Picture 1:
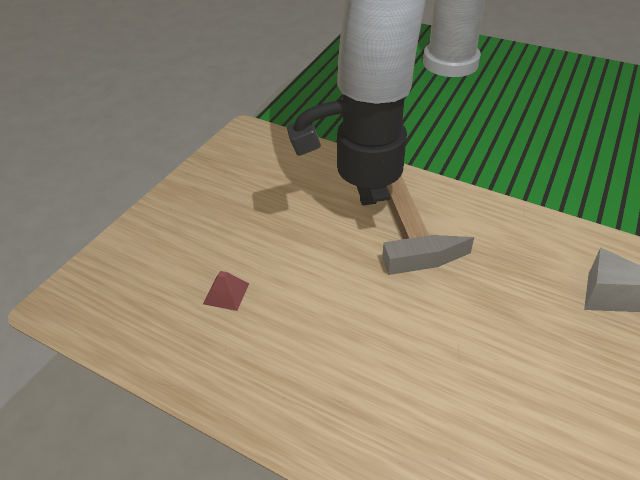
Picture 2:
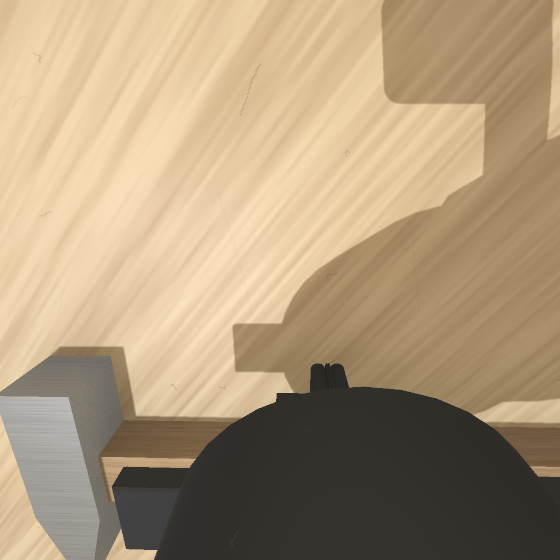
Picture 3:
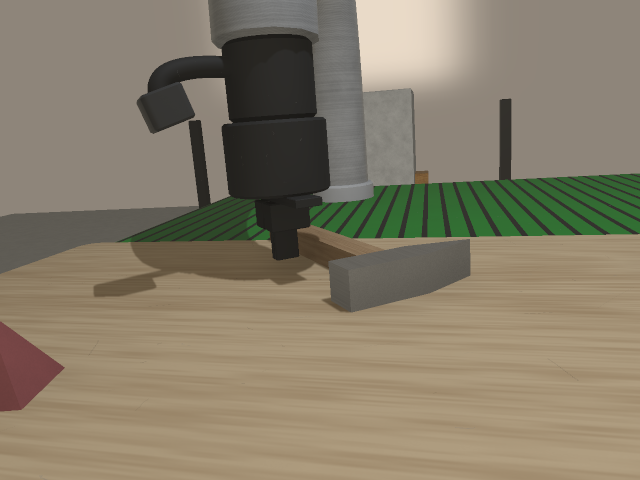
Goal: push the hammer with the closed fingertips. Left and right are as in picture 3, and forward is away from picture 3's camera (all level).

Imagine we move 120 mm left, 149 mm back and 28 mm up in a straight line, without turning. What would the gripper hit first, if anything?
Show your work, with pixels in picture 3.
Path of the gripper's tip: (286, 257) to (10, 297)
Height above the table: 9 mm to 37 mm
Nothing is in the way.
Answer: Nothing
